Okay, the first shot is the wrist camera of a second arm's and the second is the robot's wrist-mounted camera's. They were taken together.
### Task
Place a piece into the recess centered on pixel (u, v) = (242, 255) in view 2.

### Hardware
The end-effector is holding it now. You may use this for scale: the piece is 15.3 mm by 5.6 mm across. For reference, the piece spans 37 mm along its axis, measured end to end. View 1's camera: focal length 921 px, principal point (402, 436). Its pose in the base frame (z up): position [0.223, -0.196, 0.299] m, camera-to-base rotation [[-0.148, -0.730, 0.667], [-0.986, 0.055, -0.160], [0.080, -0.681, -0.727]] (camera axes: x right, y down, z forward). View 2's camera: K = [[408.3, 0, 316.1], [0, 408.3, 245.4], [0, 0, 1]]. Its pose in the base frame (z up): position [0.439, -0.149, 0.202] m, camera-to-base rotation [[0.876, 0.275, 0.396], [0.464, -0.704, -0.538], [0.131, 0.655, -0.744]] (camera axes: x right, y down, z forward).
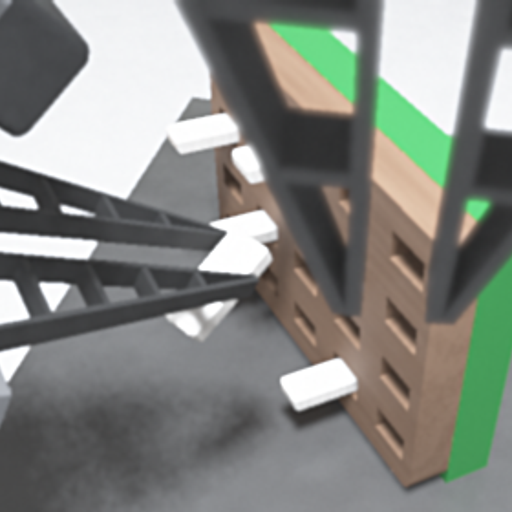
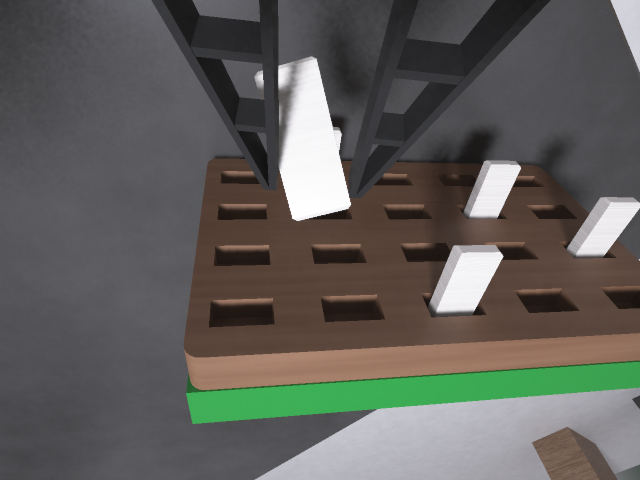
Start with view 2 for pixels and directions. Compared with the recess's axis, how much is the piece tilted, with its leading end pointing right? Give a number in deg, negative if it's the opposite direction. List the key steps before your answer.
Leading end at (323, 213)
30 mm back along its center line: (293, 96)
If it were straight, that would be at (337, 101)
The difference has a component of 39.6 px left
At about 4.33 px/mm, that's 39.6 / 4.33 = 9.1 mm
Its back end leans asin(9.1 / 30) = 18° that way, so its leading end points right
=> 18
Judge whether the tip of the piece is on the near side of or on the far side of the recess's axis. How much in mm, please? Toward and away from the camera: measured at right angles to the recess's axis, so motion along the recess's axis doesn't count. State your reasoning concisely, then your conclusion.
View 2: leading end at (323, 213), recess at (242, 255)
View 1: leading end at (254, 242), recess at (400, 325)
Let g be the gap along the axis, d the offset away from view 2's camera, and s the offset to the right in view 2
s ≈ 24.7 mm
In view 2 it looks 10.3 mm out along the axis: 0.74 g + 0.67 d - 0.07 s = 10.3
In view 1 it looks -40.9 mm across the axis (down is positive): 0.64 d - 0.77 s = -40.9
Solving: g = 47.2 mm, d = -34.2 mm
=> 34.2 mm to the near side
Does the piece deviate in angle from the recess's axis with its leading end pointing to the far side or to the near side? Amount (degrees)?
29 degrees to the near side
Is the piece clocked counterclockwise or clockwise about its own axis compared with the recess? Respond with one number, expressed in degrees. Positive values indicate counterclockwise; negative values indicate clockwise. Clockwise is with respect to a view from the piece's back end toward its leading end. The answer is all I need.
-9
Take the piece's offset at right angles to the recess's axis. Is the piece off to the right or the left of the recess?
It's off to the right.
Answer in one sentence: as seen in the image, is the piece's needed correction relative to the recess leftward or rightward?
Its needed correction is leftward.
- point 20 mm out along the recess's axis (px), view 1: (352, 341)
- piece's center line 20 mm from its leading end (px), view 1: (215, 288)
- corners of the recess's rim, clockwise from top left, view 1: (387, 296), (417, 330), (414, 355), (384, 320)
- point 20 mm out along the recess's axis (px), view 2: (241, 214)
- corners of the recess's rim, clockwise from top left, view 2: (215, 245), (269, 245), (270, 264), (213, 266)
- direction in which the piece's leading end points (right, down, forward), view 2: [0.25, 0.94, 0.23]
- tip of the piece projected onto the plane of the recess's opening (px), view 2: (308, 325)
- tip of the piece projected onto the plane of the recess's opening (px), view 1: (376, 210)
